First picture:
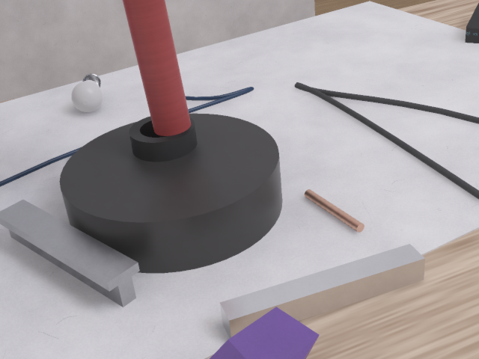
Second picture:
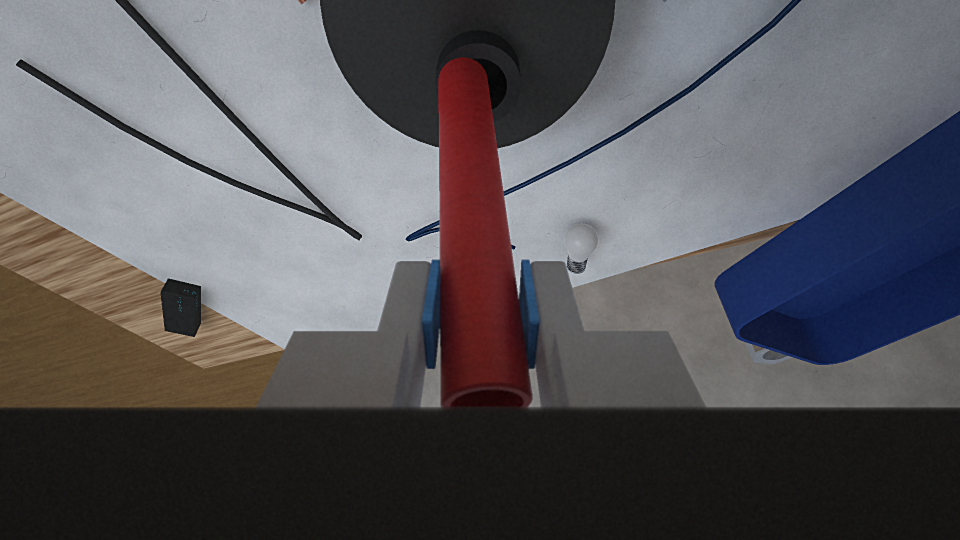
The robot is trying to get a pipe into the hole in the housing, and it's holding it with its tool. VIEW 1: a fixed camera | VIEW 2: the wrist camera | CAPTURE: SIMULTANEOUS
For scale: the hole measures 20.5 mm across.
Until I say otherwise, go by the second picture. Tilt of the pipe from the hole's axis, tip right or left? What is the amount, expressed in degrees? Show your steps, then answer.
Tip at (463, 81)
50 mm back along its center line: (469, 174)
If it were straight, that would be at (458, 174)
The difference has a component of 11.1 px right
At about 3.6 px/mm, that's 11.1 / 3.6 = 3.1 mm
Its rear end leans asin(3.1 / 50) = 4° that way, so its tip points left
Answer: 4° left
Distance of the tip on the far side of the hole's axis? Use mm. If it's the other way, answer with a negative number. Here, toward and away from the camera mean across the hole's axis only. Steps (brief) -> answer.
The second picture: tip at (463, 81), hole at (478, 87)
The first picture: tip at (172, 127), hole at (161, 127)
Let g be the gap along the axis, d the offset away from the second picture's camera, and s the offset to the right in the second picture
s ≈ -5.3 mm
In the second picture it looks -1.6 mm out along the axis: 0.48 g + 0.88 d + 0.03 s = -1.6
In the first picture it looks -0.7 mm out along the axis: 0.91 g + 0.42 d + 0.08 s = -0.7
Solving: g = 0.6 mm, d = -2.0 mm
Answer: -2.0
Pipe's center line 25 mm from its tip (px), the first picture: (161, 76)
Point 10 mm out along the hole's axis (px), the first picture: (158, 107)
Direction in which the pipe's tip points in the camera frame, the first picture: [0.15, 0.86, 0.49]
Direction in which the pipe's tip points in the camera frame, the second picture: [-0.06, -0.78, 0.63]
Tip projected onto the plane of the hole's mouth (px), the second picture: (463, 80)
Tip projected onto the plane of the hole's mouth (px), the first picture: (172, 128)
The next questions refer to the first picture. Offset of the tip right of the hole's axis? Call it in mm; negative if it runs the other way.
4.9
